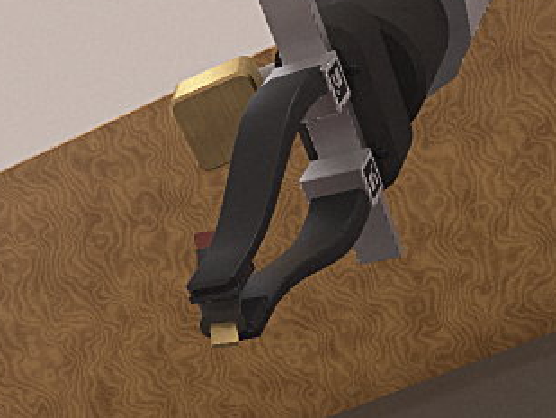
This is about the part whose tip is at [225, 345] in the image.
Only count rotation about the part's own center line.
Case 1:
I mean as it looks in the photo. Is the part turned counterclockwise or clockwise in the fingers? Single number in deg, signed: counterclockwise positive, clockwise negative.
-17
